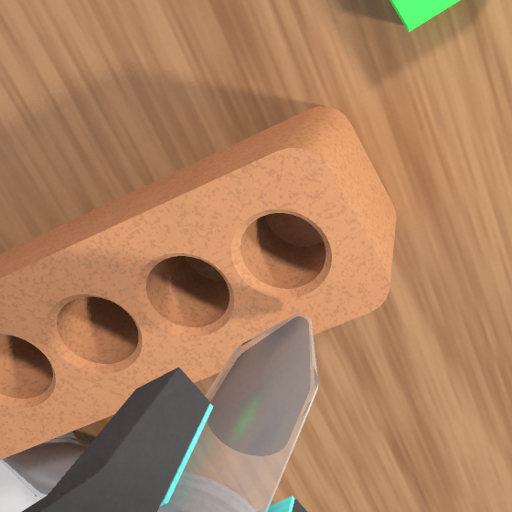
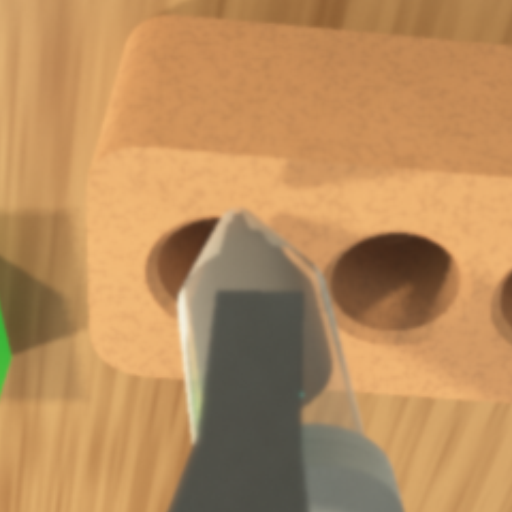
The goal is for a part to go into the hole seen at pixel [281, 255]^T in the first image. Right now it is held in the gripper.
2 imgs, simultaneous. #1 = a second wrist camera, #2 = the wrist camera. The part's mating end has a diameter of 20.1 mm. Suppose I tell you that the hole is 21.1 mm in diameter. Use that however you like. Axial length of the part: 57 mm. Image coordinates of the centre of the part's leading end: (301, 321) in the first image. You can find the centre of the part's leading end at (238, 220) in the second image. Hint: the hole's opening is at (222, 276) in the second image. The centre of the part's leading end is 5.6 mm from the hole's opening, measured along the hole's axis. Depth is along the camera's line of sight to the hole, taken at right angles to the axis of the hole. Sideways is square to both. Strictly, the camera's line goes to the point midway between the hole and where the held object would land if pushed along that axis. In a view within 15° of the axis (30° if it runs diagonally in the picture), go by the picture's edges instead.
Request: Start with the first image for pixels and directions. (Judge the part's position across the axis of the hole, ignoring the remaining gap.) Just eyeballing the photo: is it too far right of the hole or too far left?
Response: It's too far right.

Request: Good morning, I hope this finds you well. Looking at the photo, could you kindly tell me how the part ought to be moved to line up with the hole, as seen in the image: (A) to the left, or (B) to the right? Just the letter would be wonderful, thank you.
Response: A

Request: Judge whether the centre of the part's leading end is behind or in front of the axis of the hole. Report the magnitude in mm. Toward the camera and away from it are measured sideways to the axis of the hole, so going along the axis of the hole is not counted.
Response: 12 mm behind

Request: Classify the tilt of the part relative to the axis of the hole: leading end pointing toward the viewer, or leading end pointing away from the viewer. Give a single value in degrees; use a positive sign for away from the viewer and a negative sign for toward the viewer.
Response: -7.7

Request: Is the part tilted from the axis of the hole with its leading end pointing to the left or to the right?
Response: right

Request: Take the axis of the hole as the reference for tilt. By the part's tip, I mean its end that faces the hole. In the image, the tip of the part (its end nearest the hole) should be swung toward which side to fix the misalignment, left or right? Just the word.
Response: left
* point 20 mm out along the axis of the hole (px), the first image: (259, 300)
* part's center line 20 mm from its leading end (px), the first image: (270, 381)
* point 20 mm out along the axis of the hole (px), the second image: (212, 366)
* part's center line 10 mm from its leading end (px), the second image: (246, 264)
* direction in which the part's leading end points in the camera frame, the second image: [-0.17, -0.60, 0.78]
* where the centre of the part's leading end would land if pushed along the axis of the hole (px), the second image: (240, 198)
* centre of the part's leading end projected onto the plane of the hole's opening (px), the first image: (306, 308)

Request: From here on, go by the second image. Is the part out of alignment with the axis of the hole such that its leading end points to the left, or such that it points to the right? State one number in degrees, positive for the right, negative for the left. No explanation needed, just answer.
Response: -9.7
